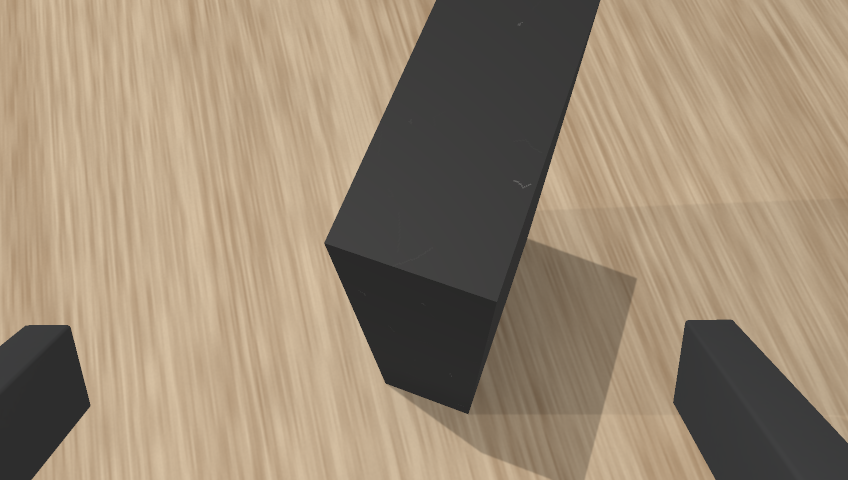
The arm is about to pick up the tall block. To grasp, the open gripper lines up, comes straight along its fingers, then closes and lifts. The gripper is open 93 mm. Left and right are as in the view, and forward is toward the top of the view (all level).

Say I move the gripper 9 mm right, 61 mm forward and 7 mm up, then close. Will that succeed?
Yes.
